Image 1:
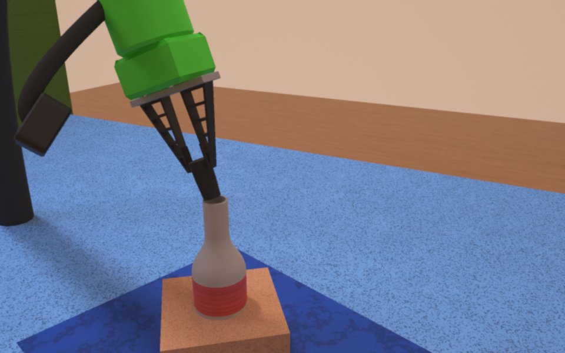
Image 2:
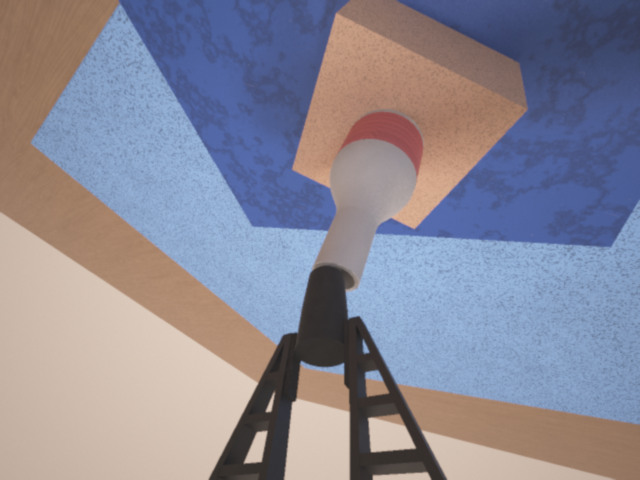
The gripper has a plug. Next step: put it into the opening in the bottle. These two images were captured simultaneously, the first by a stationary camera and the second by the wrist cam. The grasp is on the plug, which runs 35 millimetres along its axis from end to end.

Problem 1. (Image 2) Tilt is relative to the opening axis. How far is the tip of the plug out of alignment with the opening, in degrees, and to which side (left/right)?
13.5 degrees, left

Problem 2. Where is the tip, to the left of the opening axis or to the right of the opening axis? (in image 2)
left

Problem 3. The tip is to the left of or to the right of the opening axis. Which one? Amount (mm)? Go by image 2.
3.4 mm left

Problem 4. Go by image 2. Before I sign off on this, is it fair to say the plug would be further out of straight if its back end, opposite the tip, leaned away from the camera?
No

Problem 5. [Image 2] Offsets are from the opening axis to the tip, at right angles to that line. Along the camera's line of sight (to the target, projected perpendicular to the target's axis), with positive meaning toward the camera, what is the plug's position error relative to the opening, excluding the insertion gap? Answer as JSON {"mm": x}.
{"mm": 3.1}

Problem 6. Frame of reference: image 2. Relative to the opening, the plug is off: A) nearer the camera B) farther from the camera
A

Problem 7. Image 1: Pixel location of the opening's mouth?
[215, 199]

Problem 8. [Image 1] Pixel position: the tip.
[212, 197]

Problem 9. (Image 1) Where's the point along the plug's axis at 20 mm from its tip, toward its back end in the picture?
[204, 176]

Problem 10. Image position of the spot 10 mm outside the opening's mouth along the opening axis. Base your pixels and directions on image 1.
[214, 189]

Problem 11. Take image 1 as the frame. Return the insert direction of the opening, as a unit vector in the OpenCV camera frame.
[0.00, 0.93, 0.36]

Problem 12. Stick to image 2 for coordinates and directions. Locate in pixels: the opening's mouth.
[334, 277]

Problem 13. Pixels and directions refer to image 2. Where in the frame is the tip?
[326, 278]

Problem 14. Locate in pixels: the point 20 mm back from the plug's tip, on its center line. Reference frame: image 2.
[324, 316]

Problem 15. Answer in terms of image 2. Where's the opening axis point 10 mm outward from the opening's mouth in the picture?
[328, 296]

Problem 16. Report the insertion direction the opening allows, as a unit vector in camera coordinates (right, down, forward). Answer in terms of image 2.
[0.33, -0.73, 0.60]

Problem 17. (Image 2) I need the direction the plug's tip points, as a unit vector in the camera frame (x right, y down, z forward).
[0.06, -0.63, 0.77]

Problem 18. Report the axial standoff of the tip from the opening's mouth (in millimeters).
3.8

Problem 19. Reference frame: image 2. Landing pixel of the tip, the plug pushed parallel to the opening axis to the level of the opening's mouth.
[329, 271]

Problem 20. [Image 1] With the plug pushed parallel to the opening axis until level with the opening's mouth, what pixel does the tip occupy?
[212, 201]

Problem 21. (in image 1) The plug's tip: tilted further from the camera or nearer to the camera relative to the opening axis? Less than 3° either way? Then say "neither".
nearer

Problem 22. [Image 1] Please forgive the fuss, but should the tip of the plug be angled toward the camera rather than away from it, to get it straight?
No

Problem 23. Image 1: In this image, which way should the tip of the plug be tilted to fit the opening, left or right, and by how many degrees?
Left, 16.0 degrees

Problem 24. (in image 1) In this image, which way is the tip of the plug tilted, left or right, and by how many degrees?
Right, 16.0 degrees
